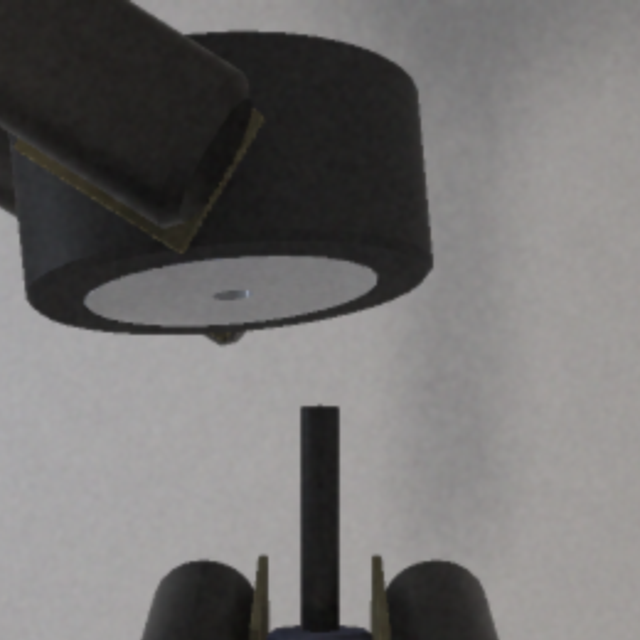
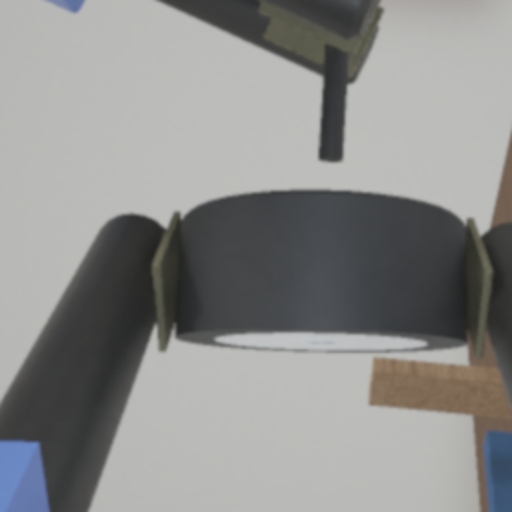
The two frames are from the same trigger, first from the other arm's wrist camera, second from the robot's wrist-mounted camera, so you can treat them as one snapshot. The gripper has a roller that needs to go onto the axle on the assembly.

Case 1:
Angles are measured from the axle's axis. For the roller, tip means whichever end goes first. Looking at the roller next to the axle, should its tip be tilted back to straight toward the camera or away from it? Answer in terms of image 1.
Its tip should be tilted back away from the camera.
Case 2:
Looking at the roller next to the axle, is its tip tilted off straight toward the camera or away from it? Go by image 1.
Its tip is tilted off toward the camera.
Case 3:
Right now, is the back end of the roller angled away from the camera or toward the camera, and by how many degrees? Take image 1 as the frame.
Away from the camera, 2 degrees
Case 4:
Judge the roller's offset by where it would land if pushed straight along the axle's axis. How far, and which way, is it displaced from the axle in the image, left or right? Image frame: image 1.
9.2 mm left
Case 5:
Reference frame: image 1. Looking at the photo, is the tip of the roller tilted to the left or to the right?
To the right.
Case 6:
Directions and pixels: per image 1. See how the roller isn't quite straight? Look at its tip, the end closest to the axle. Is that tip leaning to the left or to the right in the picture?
Right
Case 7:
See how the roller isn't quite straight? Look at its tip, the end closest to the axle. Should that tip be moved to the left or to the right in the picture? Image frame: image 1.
Left
